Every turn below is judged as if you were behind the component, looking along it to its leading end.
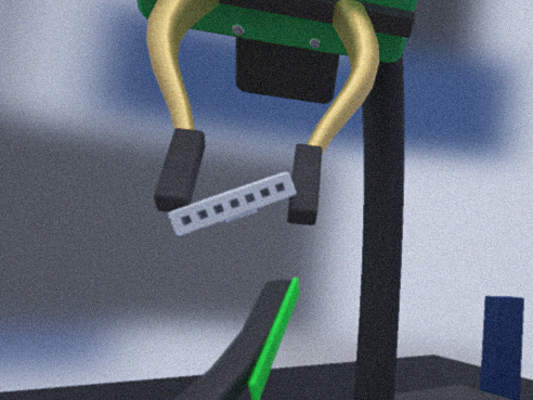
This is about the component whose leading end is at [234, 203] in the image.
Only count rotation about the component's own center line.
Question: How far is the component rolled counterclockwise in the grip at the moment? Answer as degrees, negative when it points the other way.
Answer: -26
